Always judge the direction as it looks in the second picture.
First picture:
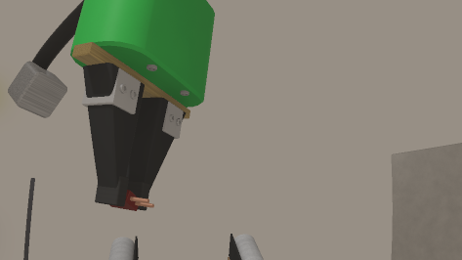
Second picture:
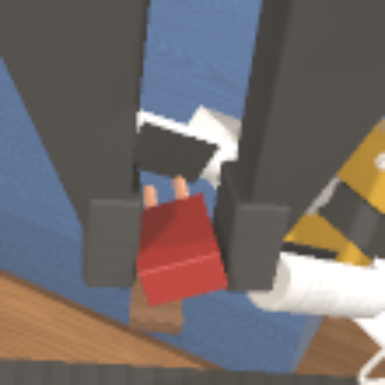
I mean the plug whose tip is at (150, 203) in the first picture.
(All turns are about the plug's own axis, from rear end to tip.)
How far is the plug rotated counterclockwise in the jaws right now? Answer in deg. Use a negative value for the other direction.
+20

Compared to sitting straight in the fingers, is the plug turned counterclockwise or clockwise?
counterclockwise

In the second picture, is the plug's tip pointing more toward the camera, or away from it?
away
